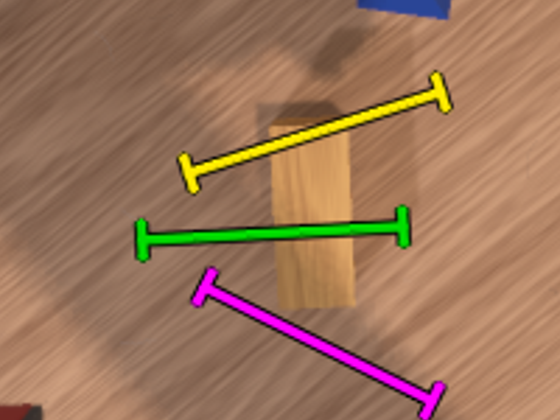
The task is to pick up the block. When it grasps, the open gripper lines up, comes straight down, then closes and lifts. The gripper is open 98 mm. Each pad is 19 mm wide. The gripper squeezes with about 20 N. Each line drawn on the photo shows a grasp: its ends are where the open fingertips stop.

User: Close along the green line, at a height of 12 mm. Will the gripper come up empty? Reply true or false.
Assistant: false
